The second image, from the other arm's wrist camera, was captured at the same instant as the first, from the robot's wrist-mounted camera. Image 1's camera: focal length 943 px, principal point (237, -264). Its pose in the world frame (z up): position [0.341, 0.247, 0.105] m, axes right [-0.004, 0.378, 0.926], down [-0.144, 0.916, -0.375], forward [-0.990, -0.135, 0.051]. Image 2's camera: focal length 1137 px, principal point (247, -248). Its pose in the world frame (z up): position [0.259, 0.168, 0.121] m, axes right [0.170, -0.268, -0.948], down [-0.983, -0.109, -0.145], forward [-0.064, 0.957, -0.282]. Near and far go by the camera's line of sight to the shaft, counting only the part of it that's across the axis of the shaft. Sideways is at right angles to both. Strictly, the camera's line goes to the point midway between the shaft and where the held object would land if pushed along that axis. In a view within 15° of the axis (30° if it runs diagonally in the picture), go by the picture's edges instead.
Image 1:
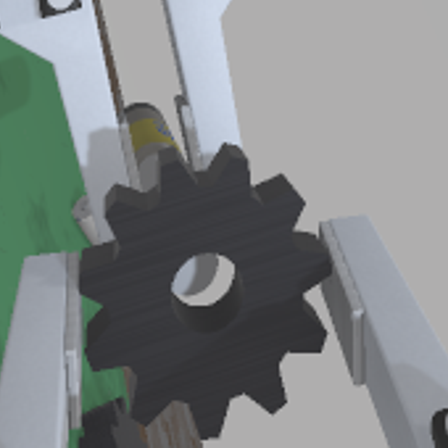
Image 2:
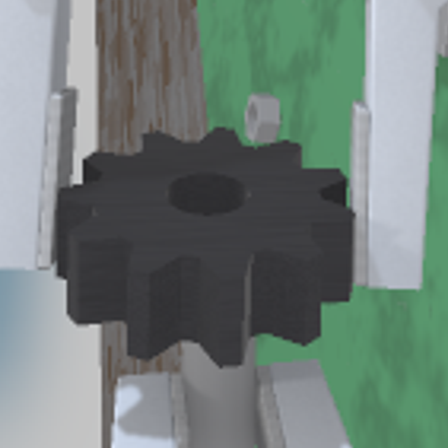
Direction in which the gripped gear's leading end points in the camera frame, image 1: [-0.13, 0.21, 0.97]
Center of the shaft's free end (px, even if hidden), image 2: (217, 287)
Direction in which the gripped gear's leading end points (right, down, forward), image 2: [-0.03, 0.99, 0.12]
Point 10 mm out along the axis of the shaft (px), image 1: (196, 284)
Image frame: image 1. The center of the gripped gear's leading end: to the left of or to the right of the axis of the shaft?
Right
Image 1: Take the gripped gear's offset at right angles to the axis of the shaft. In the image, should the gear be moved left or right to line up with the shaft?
Left
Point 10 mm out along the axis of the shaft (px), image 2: (217, 213)
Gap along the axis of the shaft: 1.8 mm
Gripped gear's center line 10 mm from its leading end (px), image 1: (207, 291)
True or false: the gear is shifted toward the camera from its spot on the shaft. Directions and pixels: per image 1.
False
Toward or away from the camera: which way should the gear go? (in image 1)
Toward the camera
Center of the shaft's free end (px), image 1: (188, 263)
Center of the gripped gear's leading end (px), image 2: (205, 271)
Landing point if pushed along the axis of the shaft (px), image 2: (205, 284)
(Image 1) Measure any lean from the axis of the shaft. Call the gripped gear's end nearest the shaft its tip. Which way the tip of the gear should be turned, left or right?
It should be turned to the left.
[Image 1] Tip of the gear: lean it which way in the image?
Left
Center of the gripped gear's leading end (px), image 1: (200, 269)
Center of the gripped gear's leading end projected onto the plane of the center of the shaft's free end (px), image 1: (199, 265)
